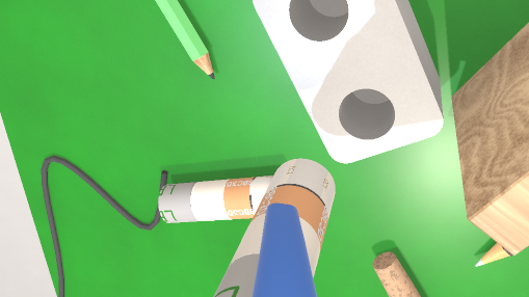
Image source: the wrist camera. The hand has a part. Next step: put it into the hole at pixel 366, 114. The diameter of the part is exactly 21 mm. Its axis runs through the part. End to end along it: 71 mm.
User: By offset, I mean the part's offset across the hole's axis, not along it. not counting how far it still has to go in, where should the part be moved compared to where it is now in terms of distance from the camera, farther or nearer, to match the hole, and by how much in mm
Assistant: nearer, 12.1 mm
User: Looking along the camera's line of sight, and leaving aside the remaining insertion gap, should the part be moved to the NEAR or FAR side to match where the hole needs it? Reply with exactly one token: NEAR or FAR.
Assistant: NEAR
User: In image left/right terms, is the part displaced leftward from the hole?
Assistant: Yes
